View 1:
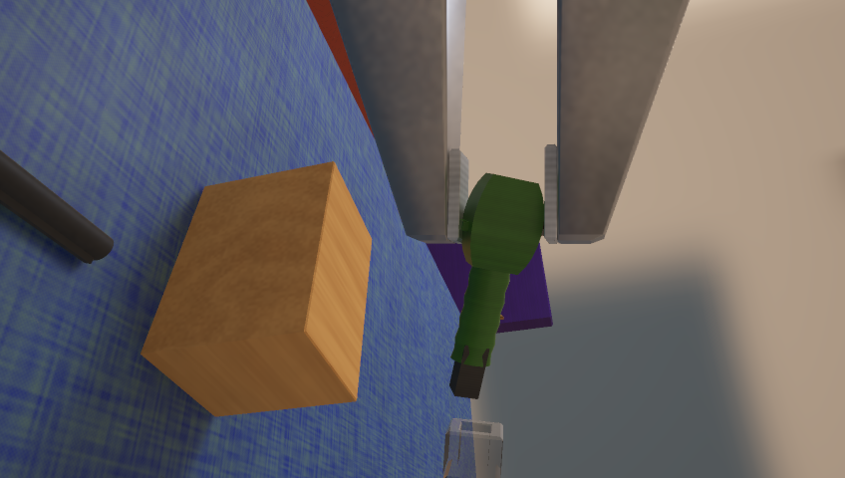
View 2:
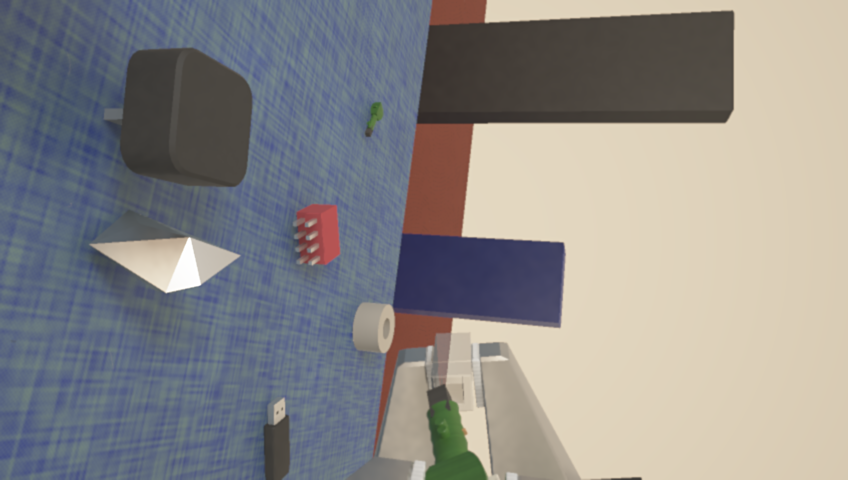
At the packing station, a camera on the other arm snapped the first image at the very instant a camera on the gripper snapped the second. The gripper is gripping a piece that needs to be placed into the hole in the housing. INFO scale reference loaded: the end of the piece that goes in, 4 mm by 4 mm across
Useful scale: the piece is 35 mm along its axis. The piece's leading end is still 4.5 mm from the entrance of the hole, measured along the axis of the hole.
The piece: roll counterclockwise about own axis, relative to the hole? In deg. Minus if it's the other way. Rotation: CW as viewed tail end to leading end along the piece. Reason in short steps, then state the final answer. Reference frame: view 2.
Across its leading end, its midline runs from (430, 398) to (448, 390)
Matched to the hole, that would run from (429, 395) to (448, 393)
So it's rolled about 18° counterclockwise
So: 18

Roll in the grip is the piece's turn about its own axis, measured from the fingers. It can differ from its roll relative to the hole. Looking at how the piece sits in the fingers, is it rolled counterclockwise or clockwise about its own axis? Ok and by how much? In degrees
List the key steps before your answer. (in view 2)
Across its leading end, its midline runs from (430, 398) to (448, 390)
Square in the fingers, that would run from (429, 394) to (448, 394)
So it's rolled about 25° counterclockwise
So: Counterclockwise, 25°

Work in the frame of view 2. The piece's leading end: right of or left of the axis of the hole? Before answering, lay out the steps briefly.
Leading end at (439, 394), hole at (452, 394)
Gap along the axis ≈ 4.5 mm
Pushed straight in, it lands at (440, 383)
Its miss has a component of 12.9 px left
Scale that way ≈ 4.72 px/mm
Offset = 12.9 / 4.72 = 2.7 mm
So: Left

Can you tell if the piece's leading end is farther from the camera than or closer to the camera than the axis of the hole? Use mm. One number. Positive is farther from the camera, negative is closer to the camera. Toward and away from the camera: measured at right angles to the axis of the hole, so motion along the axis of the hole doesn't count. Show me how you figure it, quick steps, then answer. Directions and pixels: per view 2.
View 2: leading end at (439, 394), hole at (452, 394)
View 1: leading end at (463, 392), hole at (475, 426)
Let g be the gap along the axis, d the offset away from view 2's camera, and s the offset to the right in view 2
s ≈ -2.7 mm
In view 2 it looks 0.1 mm out along the axis: 0.48 g + 0.88 d + 0.02 s = 0.1
In view 1 it looks 5.1 mm out along the axis: 0.97 g - 0.26 d - 0.04 s = 5.1
Solving: g = 4.5 mm, d = -2.3 mm
So: -2.3

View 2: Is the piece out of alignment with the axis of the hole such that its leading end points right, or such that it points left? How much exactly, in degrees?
Left, 10°

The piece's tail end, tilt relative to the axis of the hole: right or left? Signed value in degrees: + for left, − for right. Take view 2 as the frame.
-10

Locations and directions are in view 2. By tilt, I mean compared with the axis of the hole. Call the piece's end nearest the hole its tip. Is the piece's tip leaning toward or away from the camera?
It's leaning toward the camera.

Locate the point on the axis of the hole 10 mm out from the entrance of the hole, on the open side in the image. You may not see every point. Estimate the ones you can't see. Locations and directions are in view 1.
(479, 362)

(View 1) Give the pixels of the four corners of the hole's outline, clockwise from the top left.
(462, 421), (490, 424), (490, 432), (459, 429)

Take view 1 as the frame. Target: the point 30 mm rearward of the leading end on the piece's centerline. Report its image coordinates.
(504, 211)

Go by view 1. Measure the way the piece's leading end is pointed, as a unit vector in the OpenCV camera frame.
[-0.20, 0.97, 0.12]

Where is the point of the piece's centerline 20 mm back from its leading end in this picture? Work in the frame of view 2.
(453, 464)

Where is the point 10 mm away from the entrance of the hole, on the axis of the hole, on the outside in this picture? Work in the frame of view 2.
(451, 419)

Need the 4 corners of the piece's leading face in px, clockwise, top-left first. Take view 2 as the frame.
(426, 390), (444, 383), (451, 398), (433, 405)

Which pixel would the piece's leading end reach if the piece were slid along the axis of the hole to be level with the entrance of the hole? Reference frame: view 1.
(461, 421)
